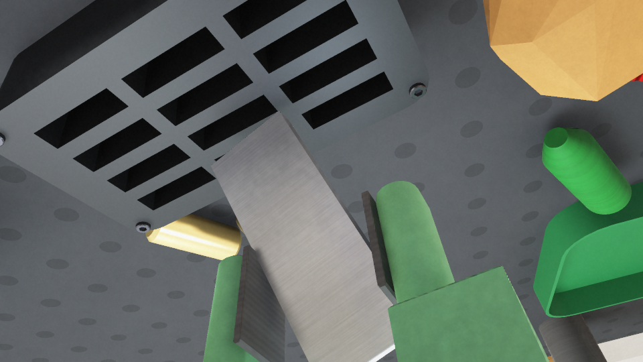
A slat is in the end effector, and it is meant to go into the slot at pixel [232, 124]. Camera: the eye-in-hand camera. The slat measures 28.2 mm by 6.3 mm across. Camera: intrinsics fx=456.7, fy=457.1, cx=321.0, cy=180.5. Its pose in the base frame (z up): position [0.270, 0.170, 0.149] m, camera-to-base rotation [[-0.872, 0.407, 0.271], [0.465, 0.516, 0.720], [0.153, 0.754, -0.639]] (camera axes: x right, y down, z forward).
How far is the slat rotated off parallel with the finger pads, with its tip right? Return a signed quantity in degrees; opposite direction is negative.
-14
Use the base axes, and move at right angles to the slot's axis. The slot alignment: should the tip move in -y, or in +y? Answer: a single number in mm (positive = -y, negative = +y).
3.3
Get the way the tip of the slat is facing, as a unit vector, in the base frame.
[0.25, -0.25, -0.94]
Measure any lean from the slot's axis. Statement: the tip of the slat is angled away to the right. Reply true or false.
false
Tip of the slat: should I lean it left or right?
Right.
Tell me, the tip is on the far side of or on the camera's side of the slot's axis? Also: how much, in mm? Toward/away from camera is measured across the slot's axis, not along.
0.6 mm to the far side
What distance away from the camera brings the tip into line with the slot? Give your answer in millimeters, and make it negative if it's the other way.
-0.6
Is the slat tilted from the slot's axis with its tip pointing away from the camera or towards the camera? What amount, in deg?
4° towards
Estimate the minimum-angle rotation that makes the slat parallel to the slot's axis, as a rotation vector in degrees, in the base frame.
[14, 15, 0]
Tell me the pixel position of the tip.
[249, 142]
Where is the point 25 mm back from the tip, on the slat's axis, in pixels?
[283, 200]
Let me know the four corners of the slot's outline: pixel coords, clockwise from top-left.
[187, 136], [263, 94], [278, 111], [203, 150]
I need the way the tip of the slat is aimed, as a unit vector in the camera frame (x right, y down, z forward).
[-0.48, -0.73, 0.49]
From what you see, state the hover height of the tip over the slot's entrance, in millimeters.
8.3
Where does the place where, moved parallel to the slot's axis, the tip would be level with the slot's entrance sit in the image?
[248, 124]
